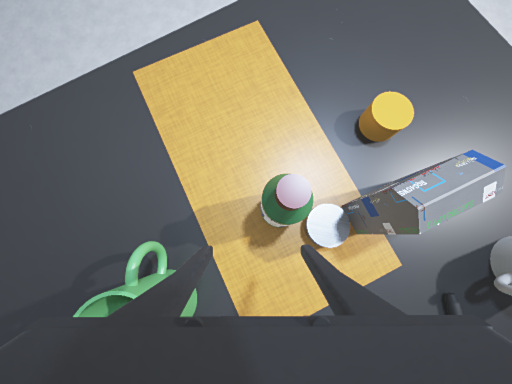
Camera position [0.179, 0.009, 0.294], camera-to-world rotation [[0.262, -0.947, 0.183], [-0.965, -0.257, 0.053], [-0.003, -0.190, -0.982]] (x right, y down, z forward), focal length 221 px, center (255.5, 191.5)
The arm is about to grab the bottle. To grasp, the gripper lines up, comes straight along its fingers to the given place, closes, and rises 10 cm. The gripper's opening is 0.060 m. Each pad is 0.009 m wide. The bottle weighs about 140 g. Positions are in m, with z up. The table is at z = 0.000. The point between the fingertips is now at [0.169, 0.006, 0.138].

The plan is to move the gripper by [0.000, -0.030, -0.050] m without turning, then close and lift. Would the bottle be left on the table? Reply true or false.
true

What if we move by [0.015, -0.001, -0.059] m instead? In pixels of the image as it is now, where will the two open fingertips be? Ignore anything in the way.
[230, 230] and [293, 230]

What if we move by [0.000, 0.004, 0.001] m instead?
[206, 249] and [294, 248]
